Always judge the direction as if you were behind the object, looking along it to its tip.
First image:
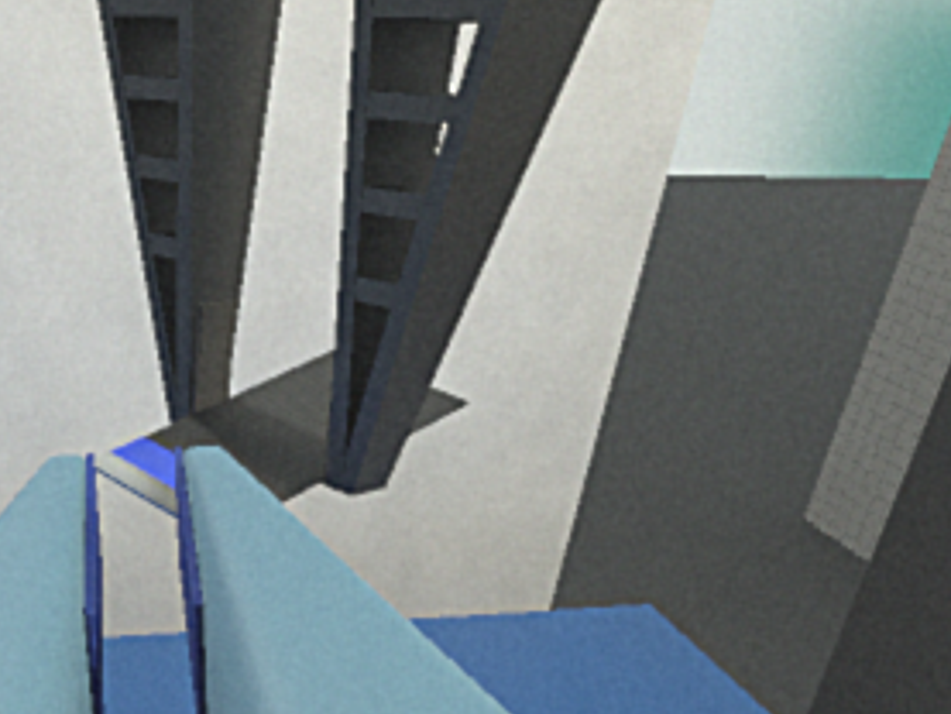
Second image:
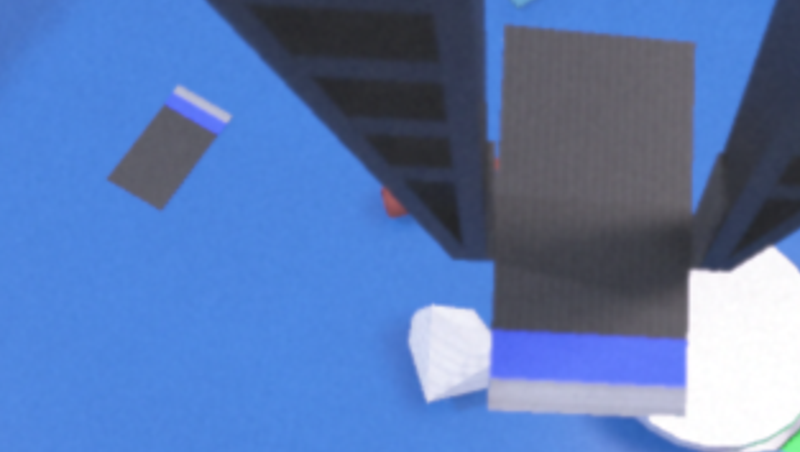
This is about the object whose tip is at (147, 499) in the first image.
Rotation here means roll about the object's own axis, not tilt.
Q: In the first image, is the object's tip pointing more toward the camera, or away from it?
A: Toward
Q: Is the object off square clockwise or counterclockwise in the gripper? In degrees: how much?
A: Counterclockwise, 6 degrees
